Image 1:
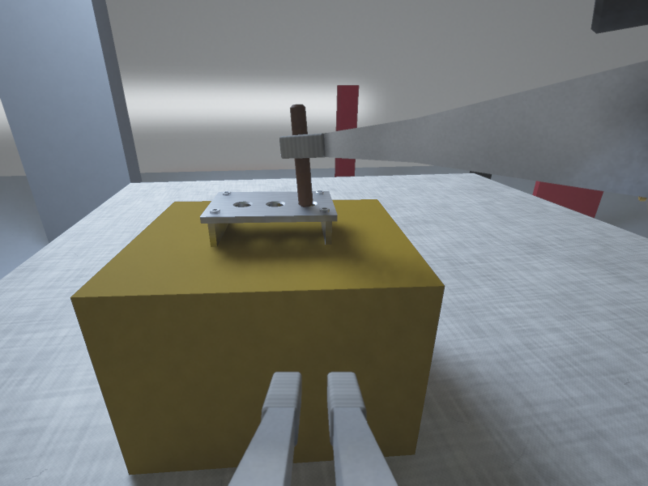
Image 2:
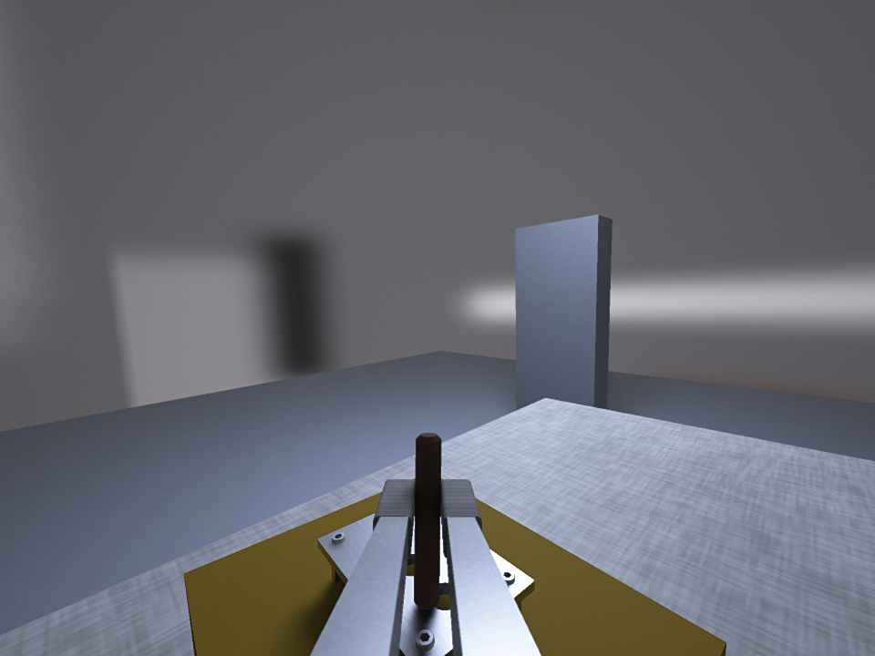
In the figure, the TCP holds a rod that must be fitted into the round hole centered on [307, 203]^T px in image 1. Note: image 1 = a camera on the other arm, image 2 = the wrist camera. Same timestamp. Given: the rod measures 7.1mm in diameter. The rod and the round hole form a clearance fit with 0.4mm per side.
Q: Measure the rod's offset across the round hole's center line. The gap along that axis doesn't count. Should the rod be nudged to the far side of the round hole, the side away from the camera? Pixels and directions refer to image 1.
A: Yes

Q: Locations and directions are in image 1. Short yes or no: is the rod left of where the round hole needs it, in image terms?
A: Yes

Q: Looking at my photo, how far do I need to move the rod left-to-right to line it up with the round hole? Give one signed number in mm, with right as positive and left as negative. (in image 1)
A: +0.8 mm

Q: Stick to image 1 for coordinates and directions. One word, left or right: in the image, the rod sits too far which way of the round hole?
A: left

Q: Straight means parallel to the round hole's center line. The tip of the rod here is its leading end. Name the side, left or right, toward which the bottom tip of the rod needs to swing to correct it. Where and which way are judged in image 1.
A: left

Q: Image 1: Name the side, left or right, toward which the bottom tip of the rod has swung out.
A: right

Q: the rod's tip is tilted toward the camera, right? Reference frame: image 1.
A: yes

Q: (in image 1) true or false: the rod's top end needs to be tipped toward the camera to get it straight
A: true
